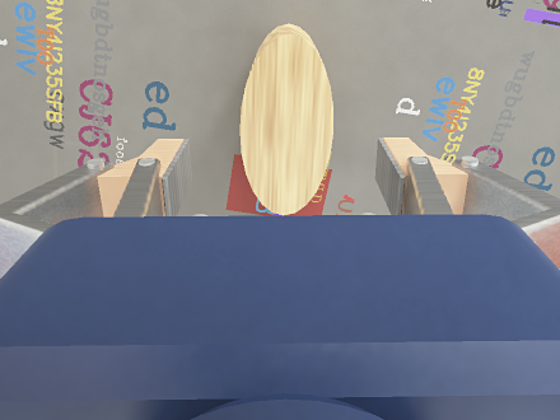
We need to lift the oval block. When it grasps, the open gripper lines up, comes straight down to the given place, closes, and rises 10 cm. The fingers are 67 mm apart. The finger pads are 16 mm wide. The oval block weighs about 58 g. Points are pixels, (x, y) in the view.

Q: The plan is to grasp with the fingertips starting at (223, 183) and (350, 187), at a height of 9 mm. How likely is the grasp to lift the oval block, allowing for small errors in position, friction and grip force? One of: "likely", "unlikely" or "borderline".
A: borderline
